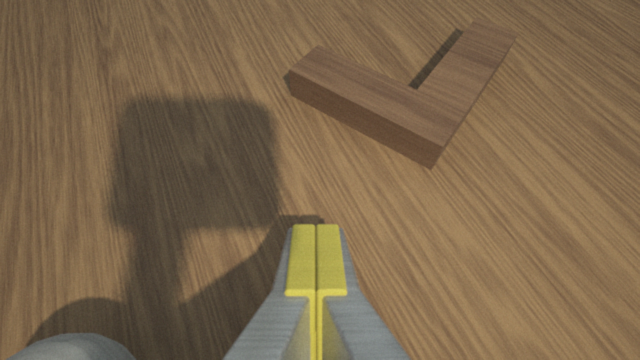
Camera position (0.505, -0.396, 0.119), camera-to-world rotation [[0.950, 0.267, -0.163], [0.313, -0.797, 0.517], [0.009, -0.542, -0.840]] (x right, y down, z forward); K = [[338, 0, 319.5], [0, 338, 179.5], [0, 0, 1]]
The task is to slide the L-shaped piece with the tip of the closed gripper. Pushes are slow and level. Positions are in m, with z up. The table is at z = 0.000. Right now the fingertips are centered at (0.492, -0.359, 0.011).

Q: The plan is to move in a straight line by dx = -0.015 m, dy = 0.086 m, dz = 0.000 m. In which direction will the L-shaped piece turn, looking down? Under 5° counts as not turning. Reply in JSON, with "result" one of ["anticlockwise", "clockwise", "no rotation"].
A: {"result": "clockwise"}

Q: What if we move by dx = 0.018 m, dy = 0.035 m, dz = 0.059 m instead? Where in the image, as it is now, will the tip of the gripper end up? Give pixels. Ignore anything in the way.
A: (438, 51)

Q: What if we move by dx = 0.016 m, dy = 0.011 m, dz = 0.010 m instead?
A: (373, 229)
